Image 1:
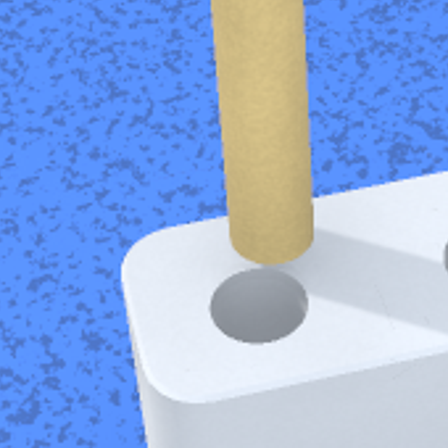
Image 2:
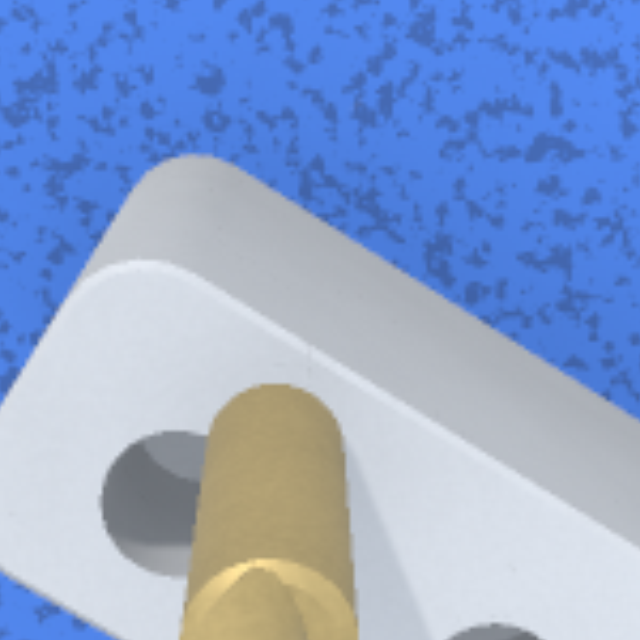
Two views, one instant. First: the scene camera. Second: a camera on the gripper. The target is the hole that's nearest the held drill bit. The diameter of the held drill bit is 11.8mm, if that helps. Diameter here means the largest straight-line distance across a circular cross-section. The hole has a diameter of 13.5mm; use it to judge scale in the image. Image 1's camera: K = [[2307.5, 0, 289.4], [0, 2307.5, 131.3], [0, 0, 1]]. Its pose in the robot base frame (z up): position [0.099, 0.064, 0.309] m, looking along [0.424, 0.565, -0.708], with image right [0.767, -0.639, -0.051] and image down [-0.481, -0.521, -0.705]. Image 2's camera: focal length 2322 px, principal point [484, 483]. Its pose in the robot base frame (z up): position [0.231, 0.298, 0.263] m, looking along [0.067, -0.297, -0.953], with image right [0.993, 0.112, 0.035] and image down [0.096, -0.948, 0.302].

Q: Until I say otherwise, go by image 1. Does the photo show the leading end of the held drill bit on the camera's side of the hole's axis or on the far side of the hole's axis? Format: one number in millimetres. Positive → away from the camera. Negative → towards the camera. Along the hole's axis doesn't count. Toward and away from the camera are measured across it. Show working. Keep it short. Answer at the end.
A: Image 1: leading end at [272, 240], hole at [259, 305]
Image 2: leading end at [275, 446], hole at [178, 504]
Let g be the gap along the axis, d the offset away from image 1's camera, and s the offset to the right in image 1
s ≈ 2.6 mm
In image 1 it looks 8.8 mm out along the axis: 0.65 g + 0.76 d = 8.8
In image 2 it looks -7.1 mm out along the axis: 0.32 g - 0.86 d + 0.39 s = -7.1
Solving: g = 1.7 mm, d = 10.1 mm
=> 10.1
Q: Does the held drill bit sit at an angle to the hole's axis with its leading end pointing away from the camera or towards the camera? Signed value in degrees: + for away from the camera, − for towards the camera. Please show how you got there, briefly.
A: Leading end at [272, 240]
30 mm back along its center line: [262, 77]
If it were straight, that would be at [259, 85]
The difference has a component of 7.6 px away from the camera
At about 5.3 px/mm, that's 7.6 / 5.3 = 1.4 mm
Its rear end leans asin(1.4 / 30) = 3° that way, so its leading end points towards the camera
=> -3
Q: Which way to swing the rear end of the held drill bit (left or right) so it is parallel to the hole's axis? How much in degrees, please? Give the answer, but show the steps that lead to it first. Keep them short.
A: Leading end at [272, 240]
30 mm back along its center line: [262, 77]
If it were straight, that would be at [259, 85]
The difference has a component of 3.3 px right
At about 7.67 px/mm, that's 3.3 / 7.67 = 0.4 mm
Its rear end leans asin(0.4 / 30) = 1° that way, so its leading end points left
=> Left, 1°
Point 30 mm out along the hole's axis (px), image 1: [244, 152]
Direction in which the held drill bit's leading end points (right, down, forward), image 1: [0.04, 0.74, 0.67]
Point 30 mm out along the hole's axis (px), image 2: [142, 629]
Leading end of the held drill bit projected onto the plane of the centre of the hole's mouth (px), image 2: [276, 440]
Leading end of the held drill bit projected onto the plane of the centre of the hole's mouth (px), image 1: [273, 249]
